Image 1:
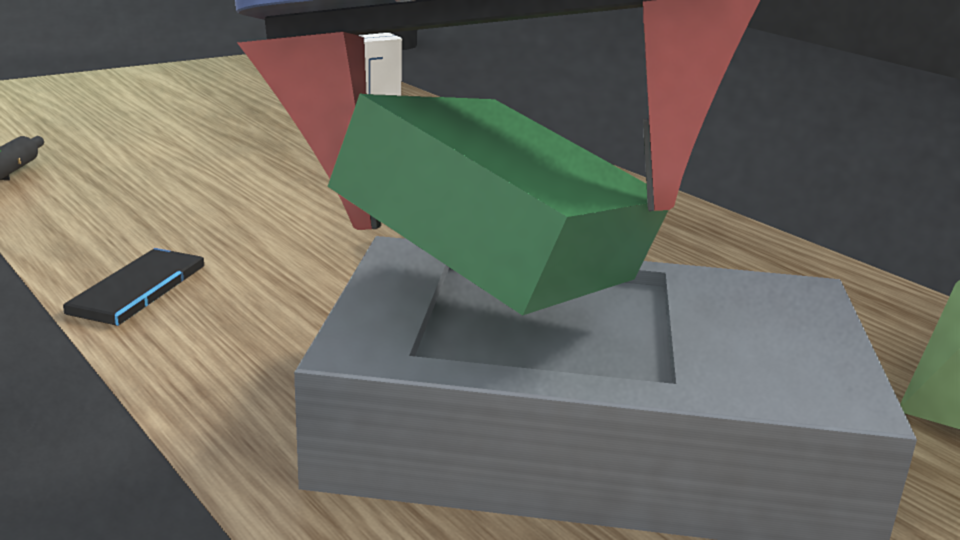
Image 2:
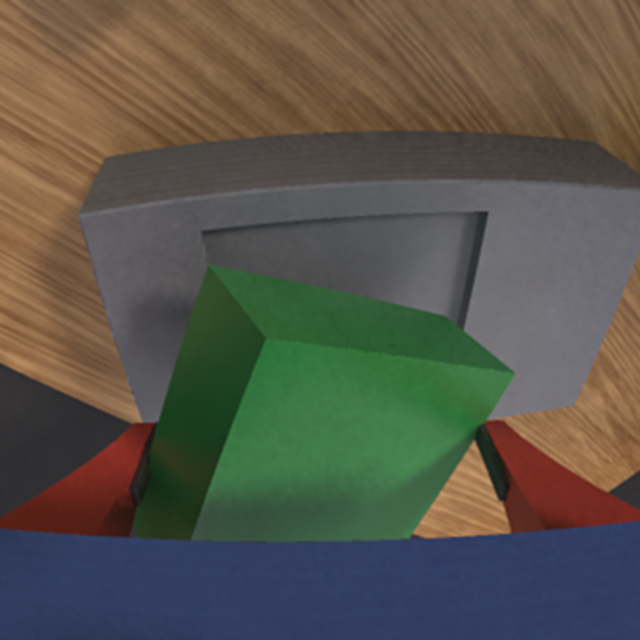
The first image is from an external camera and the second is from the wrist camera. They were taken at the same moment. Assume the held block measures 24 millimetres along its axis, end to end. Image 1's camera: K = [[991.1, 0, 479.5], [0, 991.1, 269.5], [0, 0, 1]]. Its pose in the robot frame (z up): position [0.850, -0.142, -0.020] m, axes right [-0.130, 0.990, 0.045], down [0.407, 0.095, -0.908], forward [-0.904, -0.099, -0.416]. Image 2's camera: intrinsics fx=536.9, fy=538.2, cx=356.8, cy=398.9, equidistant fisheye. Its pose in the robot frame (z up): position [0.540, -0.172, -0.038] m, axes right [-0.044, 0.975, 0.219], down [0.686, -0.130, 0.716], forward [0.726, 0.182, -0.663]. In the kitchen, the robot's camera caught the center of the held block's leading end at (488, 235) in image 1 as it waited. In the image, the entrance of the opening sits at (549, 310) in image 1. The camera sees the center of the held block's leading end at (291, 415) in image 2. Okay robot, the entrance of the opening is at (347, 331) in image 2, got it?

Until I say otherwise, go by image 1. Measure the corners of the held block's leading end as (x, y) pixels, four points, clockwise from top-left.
(327, 186), (463, 176), (634, 279), (522, 315)
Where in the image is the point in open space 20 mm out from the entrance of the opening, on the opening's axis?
(555, 238)
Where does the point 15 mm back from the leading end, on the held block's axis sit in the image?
(511, 181)
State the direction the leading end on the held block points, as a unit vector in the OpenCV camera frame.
[-0.37, 0.86, 0.36]
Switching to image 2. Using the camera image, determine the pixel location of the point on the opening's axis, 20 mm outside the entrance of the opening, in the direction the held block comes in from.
(366, 390)
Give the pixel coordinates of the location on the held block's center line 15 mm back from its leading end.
(325, 461)
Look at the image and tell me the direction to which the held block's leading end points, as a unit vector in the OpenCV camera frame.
[-0.52, -0.59, 0.62]
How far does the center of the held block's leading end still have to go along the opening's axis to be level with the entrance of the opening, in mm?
21 mm
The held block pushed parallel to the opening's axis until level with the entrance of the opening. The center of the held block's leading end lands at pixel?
(279, 351)
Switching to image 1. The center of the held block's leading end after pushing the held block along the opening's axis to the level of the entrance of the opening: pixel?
(484, 310)
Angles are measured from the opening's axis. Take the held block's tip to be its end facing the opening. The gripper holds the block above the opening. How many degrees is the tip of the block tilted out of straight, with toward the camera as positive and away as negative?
+3°
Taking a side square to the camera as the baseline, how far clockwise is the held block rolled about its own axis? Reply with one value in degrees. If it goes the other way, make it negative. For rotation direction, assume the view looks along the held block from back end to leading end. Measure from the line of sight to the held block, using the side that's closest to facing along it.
27
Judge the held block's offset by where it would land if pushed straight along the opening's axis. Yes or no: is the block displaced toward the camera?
Yes
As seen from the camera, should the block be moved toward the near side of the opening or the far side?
far
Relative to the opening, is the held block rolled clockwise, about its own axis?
yes
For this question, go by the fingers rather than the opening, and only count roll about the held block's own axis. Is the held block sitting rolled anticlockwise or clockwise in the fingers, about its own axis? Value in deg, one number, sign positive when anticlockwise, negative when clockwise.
-26
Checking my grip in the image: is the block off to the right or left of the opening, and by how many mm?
Left, 17 mm
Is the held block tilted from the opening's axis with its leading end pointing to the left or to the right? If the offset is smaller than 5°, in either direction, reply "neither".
left
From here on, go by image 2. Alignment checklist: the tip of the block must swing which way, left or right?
right
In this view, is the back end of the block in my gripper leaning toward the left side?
No
